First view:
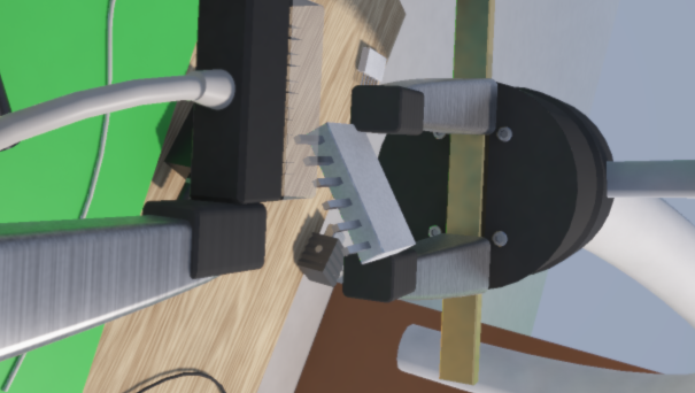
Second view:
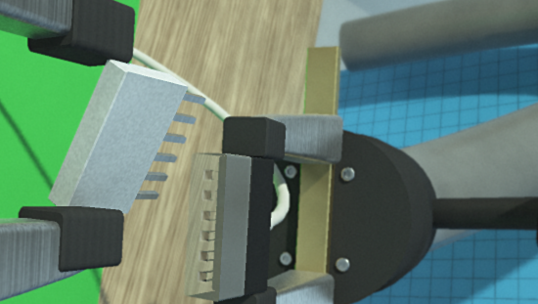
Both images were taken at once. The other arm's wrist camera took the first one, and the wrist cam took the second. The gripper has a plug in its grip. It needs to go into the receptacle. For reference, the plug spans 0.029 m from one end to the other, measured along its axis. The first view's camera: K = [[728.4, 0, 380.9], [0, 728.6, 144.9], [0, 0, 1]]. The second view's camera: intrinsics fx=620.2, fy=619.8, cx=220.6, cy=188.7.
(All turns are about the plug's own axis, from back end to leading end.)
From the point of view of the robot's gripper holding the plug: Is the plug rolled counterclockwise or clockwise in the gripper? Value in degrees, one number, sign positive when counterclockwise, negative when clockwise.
-29.0

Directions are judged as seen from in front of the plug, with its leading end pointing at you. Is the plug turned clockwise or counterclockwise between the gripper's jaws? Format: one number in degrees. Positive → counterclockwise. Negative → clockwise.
29.0
